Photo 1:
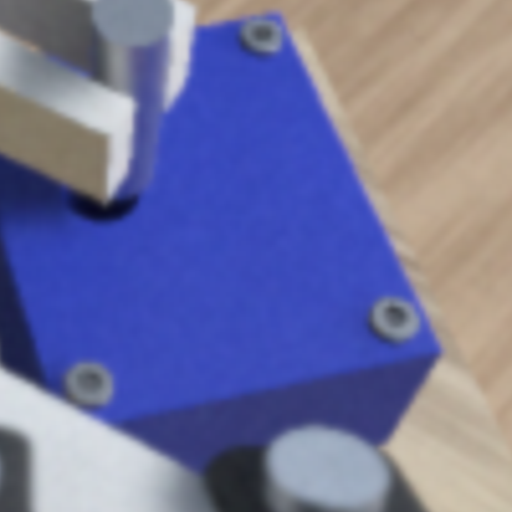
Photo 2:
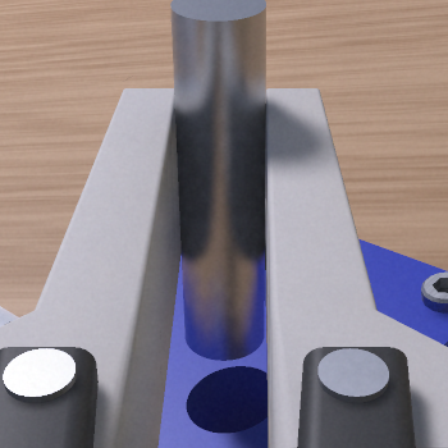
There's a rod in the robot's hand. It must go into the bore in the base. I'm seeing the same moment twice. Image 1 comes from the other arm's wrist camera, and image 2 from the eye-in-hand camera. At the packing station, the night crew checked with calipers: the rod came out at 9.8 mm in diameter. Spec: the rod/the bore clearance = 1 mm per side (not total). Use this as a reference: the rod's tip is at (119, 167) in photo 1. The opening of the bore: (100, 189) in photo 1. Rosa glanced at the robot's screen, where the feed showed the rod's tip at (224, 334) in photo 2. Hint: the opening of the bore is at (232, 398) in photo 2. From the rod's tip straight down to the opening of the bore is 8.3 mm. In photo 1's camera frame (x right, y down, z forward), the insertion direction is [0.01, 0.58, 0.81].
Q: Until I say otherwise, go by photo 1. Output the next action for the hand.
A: Swing the rod's top 3 deg right and 9 deg farther from the camera, pivoting on its leading end. Move the rod 2 mm left and 1 mm farther from the camera. Then guide it straight in.
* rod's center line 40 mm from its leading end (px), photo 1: (132, 24)
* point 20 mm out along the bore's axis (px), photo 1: (115, 110)
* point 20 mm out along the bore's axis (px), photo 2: (203, 269)
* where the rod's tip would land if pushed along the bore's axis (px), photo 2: (235, 384)
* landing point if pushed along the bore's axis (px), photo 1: (113, 198)
